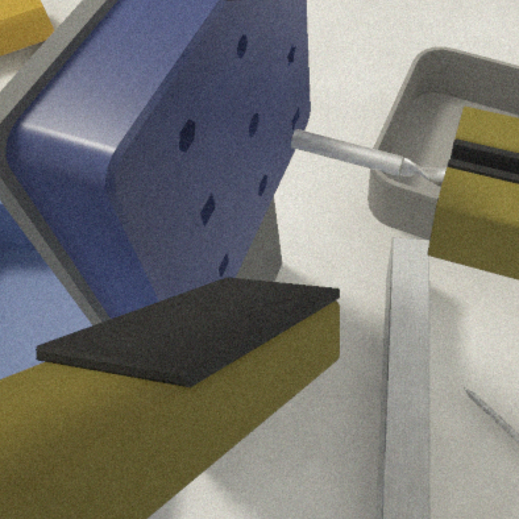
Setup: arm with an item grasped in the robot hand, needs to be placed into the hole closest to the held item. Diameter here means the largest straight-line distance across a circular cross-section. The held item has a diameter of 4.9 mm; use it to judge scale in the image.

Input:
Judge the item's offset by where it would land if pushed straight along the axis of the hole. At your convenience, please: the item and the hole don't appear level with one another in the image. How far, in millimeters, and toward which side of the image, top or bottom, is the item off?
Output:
Toward the bottom, 0.6 mm

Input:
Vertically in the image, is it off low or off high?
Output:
Low
